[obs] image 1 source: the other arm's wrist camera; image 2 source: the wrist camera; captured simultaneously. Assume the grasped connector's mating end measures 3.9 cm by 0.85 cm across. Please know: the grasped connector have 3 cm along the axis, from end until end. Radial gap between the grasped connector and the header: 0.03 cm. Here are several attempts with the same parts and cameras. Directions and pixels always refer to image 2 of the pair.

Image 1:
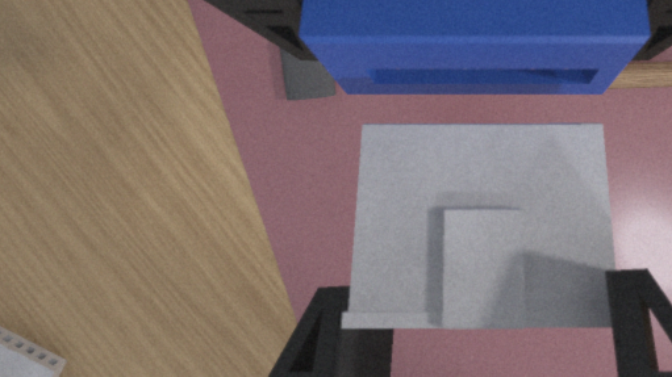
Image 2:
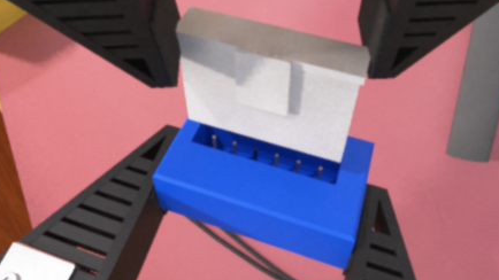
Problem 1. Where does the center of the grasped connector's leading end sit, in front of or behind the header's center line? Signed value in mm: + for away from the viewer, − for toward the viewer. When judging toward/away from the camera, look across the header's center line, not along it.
0.0
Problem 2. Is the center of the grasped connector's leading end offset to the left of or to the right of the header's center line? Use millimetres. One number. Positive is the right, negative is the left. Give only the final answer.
0.0
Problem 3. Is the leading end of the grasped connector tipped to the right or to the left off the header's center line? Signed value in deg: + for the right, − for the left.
0
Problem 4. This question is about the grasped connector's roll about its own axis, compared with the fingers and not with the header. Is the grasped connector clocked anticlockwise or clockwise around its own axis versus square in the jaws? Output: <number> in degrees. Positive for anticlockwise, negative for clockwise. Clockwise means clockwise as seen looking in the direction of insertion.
-20
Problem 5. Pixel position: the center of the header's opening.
(266, 148)
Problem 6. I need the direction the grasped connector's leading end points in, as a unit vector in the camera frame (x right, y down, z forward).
[-0.03, 0.71, 0.71]
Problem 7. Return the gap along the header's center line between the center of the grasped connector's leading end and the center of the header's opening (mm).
9.2

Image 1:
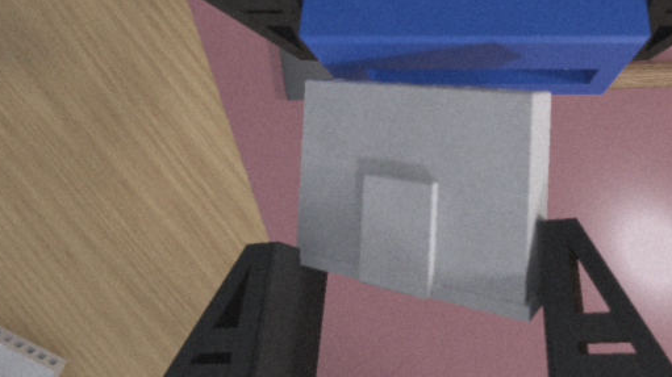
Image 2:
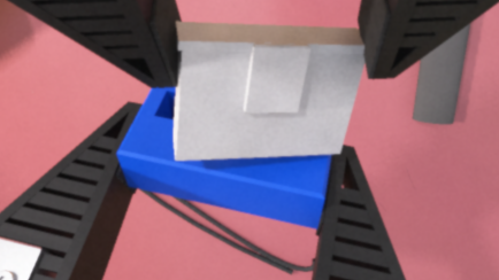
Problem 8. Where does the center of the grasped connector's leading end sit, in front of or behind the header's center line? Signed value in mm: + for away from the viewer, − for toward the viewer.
-12.3
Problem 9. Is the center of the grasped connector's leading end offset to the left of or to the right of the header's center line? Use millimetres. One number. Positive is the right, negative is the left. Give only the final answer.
6.4
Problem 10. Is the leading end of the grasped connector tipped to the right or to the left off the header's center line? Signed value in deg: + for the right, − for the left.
-7
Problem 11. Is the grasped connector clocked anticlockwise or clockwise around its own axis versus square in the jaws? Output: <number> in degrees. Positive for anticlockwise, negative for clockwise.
12
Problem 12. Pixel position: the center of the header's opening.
(231, 117)
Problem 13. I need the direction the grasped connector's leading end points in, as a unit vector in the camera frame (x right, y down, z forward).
[-0.14, 0.87, 0.47]
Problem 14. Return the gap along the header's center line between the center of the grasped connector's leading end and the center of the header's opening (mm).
4.5

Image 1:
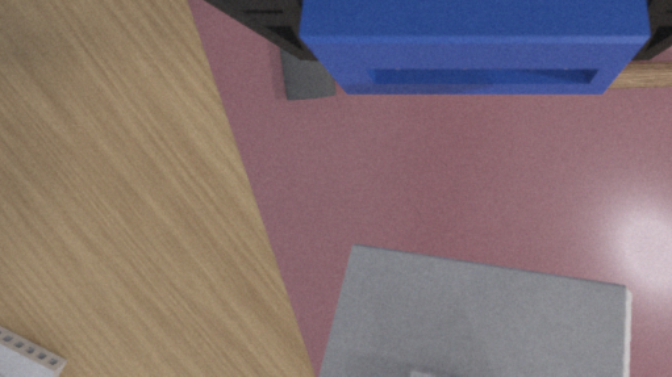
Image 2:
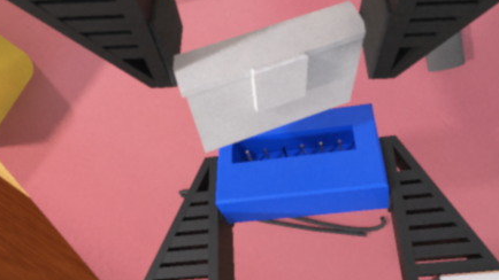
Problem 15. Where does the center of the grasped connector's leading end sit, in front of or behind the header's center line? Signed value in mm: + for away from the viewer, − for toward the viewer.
-7.9
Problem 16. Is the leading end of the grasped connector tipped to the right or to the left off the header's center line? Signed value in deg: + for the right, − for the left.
-8
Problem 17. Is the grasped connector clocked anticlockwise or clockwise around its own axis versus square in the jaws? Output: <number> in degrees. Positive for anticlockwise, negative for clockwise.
19
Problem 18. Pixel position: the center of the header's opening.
(291, 144)
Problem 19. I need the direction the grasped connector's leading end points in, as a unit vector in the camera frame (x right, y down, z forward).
[0.03, 0.57, 0.82]
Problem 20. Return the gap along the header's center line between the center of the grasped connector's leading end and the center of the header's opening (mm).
30.6

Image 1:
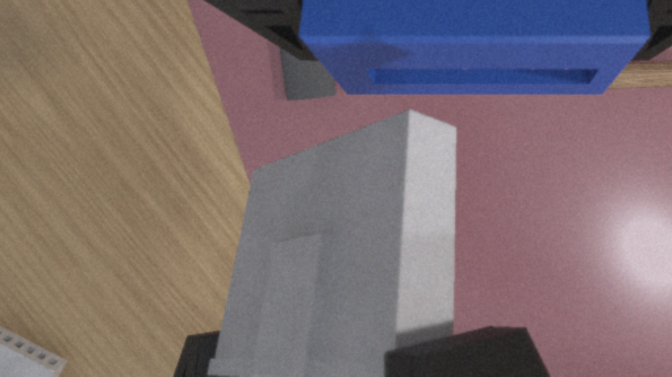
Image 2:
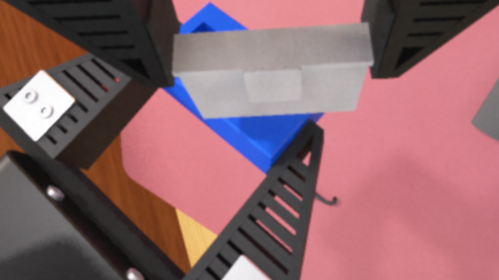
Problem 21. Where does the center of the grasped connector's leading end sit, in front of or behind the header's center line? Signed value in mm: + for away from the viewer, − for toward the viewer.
-19.7
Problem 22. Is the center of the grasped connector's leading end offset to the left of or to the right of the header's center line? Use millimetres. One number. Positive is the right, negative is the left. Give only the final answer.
11.2
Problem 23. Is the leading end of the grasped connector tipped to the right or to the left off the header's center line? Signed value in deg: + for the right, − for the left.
6
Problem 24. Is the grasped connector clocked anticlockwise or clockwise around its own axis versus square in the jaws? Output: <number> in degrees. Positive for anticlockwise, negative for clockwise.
0
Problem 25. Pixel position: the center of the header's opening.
(239, 63)
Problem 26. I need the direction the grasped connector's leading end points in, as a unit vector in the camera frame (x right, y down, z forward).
[0.07, 0.43, 0.90]
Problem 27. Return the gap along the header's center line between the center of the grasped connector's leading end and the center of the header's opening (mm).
14.1
